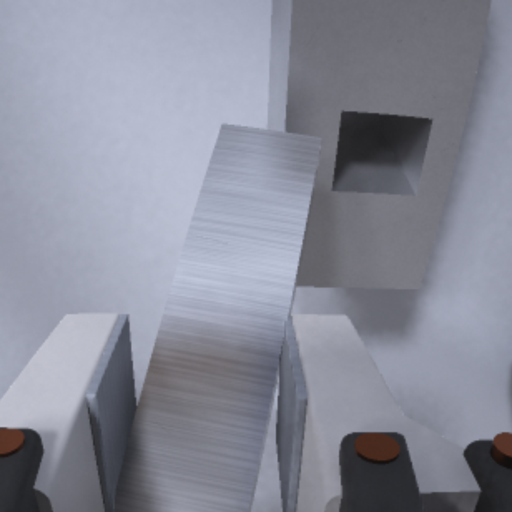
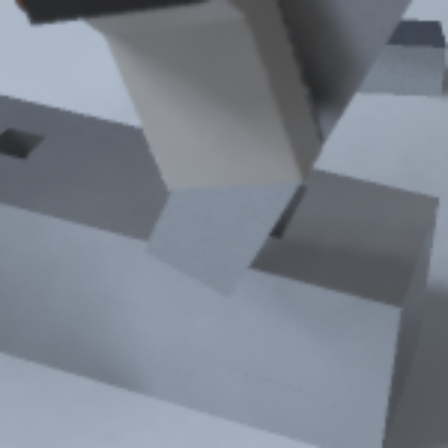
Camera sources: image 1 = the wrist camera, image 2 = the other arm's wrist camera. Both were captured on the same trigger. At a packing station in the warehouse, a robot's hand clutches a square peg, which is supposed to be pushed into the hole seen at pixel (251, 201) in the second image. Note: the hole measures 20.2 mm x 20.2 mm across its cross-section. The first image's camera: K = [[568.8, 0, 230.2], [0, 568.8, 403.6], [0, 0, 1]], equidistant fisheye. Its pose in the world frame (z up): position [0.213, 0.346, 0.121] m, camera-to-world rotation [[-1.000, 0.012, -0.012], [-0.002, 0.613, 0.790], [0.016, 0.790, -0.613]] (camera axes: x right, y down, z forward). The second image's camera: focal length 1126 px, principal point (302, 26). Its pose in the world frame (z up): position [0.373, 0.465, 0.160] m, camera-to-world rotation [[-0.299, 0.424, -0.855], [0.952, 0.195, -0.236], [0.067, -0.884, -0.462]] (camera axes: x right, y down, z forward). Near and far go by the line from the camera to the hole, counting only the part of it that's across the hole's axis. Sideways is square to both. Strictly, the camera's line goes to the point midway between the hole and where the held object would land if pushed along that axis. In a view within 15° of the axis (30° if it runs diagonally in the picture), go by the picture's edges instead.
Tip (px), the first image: (270, 162)
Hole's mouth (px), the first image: (381, 155)
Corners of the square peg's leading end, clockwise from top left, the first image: (221, 123), (321, 138), (313, 198), (226, 184)
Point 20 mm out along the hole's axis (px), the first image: (404, 202)
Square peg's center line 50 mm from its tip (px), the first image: (214, 392)
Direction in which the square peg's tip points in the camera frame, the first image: [0.21, -0.94, 0.28]
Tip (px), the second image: (206, 238)
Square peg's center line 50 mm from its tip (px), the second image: (286, 89)
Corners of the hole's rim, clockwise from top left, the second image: (225, 167), (308, 186), (280, 238), (192, 216)
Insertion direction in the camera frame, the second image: [-0.07, 0.88, 0.46]
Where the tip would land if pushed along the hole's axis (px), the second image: (205, 268)
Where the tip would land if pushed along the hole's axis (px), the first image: (267, 146)
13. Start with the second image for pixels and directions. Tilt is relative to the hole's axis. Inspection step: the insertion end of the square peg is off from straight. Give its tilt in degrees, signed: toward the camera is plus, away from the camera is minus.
-20°
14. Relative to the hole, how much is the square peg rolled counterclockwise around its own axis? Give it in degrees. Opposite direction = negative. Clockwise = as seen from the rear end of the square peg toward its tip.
0
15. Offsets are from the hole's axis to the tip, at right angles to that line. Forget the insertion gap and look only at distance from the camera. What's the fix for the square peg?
Move it away from the camera.
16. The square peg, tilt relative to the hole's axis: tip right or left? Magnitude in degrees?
Left, 15°
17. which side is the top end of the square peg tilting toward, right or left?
right
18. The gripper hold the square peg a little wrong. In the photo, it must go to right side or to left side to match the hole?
Right side
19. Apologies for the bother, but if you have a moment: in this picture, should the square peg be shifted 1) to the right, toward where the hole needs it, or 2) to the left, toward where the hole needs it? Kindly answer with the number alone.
1
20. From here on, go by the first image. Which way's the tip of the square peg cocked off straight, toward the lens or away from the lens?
Toward
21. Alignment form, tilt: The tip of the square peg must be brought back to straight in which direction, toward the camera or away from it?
The tip must be brought back 15° away from the camera.
